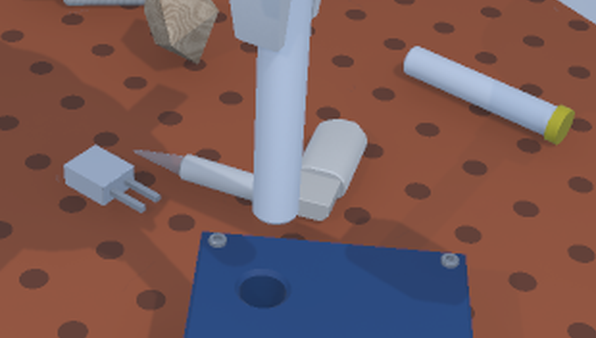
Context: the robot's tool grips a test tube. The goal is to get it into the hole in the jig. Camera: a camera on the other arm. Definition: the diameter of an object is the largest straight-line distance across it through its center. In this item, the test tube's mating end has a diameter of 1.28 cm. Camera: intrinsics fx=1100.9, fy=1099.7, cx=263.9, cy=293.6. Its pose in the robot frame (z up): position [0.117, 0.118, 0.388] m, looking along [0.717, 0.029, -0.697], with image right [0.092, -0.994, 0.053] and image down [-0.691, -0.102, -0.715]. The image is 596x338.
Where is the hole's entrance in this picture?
(262, 288)
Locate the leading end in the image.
(275, 211)
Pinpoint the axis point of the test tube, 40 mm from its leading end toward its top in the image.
(281, 84)
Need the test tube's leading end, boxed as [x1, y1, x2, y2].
[254, 199, 295, 224]
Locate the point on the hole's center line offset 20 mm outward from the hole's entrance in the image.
(266, 236)
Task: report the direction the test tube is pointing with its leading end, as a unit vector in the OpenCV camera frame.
[-0.03, 0.76, 0.65]
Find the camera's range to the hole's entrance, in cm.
32.3 cm
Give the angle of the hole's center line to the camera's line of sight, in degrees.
46°
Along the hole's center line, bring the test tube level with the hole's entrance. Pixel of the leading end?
(269, 284)
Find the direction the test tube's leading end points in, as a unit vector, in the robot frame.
[-0.06, -0.03, -1.00]
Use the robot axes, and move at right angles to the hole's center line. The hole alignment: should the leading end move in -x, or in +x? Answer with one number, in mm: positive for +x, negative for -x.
-2.0
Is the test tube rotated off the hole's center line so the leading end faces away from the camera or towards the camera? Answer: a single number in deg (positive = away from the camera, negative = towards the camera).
-3
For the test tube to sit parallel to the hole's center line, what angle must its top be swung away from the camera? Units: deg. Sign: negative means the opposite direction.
-3
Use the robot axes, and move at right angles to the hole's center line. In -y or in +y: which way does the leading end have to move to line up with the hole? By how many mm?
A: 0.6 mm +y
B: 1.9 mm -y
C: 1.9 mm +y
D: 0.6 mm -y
C
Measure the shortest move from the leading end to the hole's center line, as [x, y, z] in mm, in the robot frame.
[-2.0, 1.9, 0.0]
